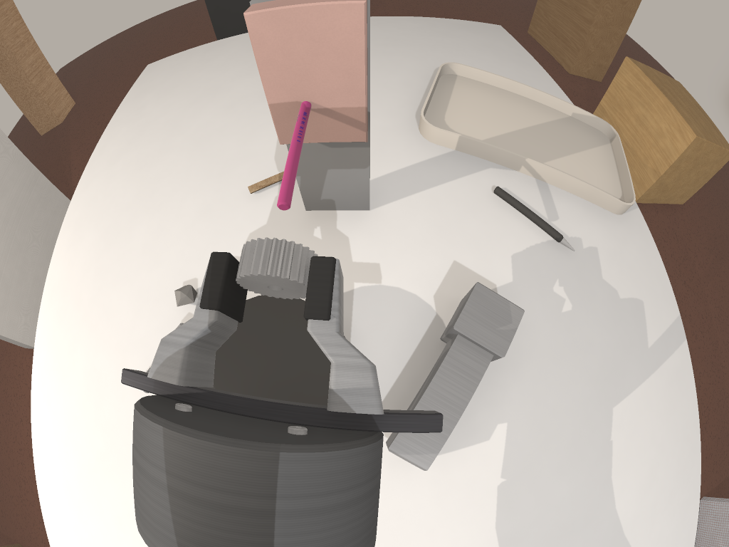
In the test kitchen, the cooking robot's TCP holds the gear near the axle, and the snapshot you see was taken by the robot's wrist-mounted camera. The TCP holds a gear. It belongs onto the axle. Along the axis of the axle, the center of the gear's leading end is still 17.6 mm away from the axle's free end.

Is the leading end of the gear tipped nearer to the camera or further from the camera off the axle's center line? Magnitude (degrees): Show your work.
Leading end at (280, 254)
10 mm back along its center line: (276, 281)
If it were straight, that would be at (277, 280)
The difference has a component of 0.6 px further from the camera
At about 1.0 px/mm, that's 0.6 / 1.0 = 0.6 mm
Its tail end leans asin(0.6 / 10) = 3° that way, so its leading end points nearer to the camera
Answer: Nearer, 3°

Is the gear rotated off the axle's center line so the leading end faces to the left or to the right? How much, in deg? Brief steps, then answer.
Leading end at (280, 254)
10 mm back along its center line: (276, 281)
If it were straight, that would be at (277, 280)
The difference has a component of 0.7 px to the left
At about 2.83 px/mm, that's 0.7 / 2.83 = 0.2 mm
Its tail end leans asin(0.2 / 10) = 1° that way, so its leading end points to the right
Answer: Right, 1°

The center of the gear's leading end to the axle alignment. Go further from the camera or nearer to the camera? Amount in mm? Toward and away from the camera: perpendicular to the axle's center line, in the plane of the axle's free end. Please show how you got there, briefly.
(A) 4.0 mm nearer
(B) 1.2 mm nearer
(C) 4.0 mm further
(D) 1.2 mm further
Leading end at (280, 254), axle at (283, 207)
Gap along the axis ≈ 17.6 mm
Pushed straight on, it lands at (287, 214)
Its miss has a component of 5.8 px further from the camera
Scale that way ≈ 1.44 px/mm
Offset = 5.8 / 1.44 = 4.0 mm
Answer: A
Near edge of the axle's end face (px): (283, 204)
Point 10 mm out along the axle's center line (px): (279, 230)
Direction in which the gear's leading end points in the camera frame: [0.06, -0.94, 0.35]
